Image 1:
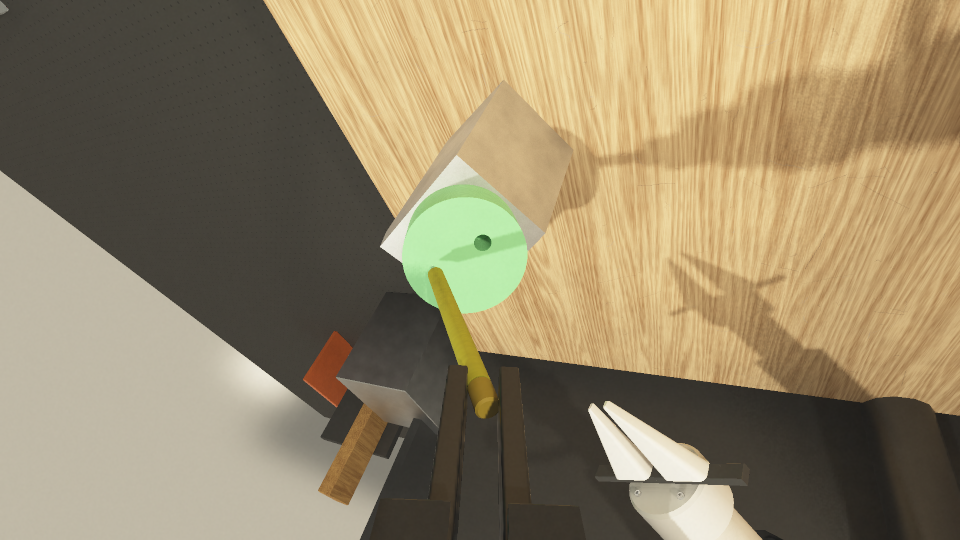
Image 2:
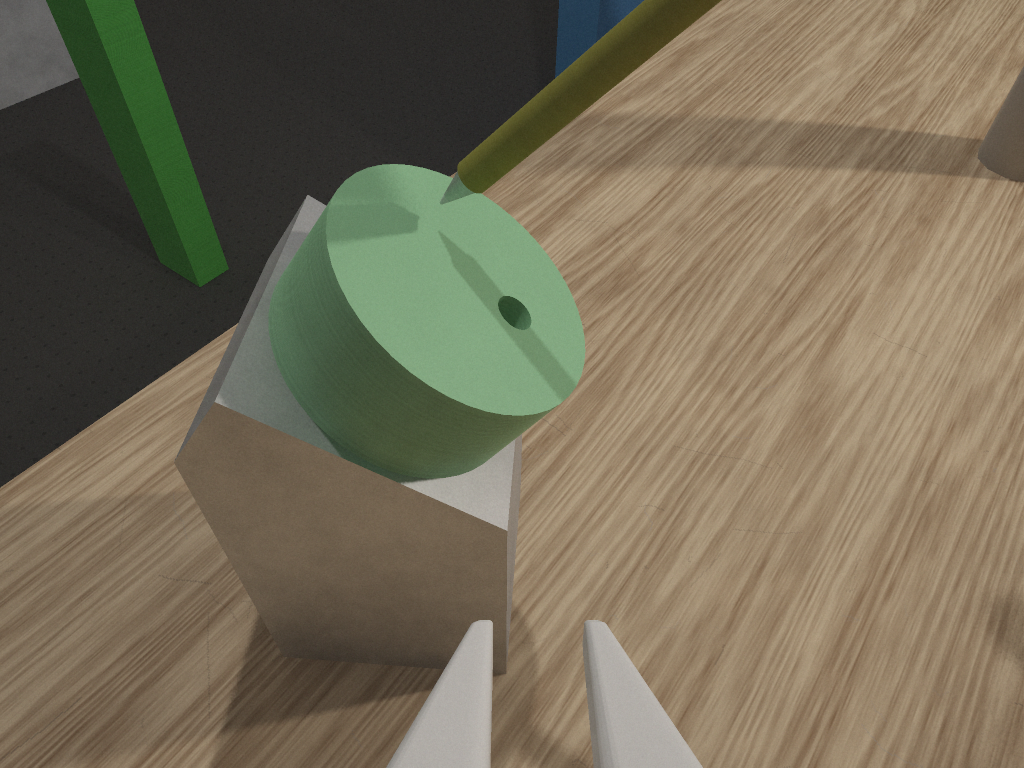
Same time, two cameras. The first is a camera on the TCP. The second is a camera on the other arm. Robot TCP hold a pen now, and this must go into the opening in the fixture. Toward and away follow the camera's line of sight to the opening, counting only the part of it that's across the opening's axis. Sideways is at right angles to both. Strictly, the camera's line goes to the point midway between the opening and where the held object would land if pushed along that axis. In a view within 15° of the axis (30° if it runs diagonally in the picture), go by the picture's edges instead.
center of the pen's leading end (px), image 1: (432, 266)
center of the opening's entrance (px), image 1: (482, 242)
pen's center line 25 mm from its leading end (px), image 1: (438, 281)
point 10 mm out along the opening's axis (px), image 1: (483, 248)
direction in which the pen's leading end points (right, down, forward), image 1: [-0.25, -0.39, 0.89]
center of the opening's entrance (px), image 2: (514, 312)
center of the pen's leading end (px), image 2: (441, 203)
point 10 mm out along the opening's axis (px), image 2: (535, 293)
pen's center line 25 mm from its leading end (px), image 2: (497, 155)
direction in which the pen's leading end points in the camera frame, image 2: [-0.67, 0.35, 0.66]
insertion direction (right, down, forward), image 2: [-0.59, 0.51, 0.63]
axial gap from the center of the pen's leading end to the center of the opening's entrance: 7.2 mm
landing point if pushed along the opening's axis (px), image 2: (428, 219)
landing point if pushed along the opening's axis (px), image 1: (432, 262)
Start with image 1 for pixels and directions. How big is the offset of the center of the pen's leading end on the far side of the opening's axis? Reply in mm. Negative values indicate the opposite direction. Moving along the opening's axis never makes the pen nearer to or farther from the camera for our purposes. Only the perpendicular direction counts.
+12.0
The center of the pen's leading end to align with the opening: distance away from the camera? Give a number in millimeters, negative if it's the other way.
-12.0
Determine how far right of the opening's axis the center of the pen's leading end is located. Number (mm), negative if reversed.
-35.6
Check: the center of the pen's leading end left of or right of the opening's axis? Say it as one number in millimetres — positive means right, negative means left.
-35.6
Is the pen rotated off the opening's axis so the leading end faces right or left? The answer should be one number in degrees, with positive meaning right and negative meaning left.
-10
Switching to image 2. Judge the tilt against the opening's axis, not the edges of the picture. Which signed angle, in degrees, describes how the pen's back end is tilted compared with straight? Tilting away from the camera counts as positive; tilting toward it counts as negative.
-5°
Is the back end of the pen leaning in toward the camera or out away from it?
toward
